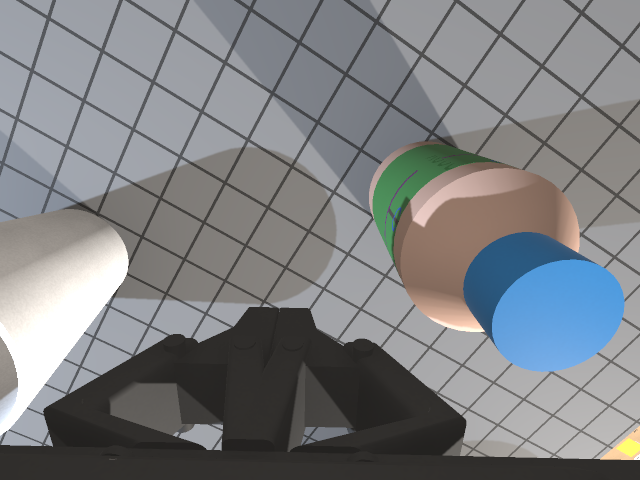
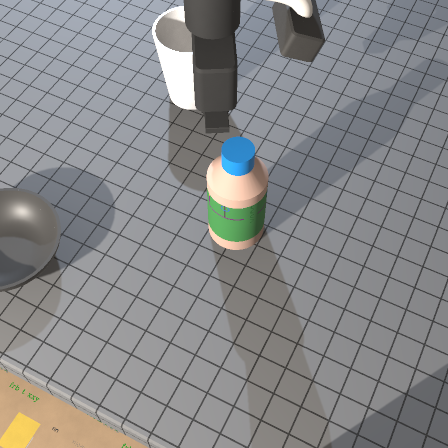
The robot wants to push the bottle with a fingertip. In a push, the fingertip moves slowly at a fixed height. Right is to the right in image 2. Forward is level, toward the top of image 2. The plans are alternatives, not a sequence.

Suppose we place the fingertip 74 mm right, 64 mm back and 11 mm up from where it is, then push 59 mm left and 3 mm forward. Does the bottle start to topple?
Yes

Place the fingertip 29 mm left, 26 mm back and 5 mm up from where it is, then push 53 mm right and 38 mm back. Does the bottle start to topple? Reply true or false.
true
